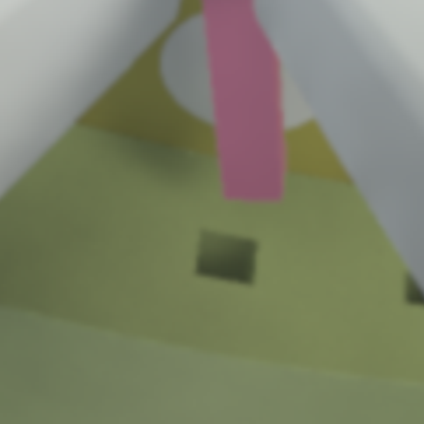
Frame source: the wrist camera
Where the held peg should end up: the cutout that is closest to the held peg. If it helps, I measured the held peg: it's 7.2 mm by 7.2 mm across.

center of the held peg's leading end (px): (255, 179)
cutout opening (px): (226, 257)
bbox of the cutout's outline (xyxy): [194, 228, 257, 286]
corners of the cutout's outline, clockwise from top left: (200, 228), (257, 240), (254, 286), (194, 274)
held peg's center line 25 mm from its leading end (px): (243, 33)
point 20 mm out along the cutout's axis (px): (262, 162)
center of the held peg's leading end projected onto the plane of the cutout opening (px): (240, 218)

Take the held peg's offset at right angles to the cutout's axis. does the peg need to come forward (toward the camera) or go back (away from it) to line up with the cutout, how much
forward, 7.0 mm

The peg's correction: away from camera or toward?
Toward the camera.

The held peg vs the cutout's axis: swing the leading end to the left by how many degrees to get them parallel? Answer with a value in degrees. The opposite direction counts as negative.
+16

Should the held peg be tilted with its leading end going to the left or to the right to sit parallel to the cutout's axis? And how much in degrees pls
left, 16 degrees
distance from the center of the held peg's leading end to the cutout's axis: 7.0 mm
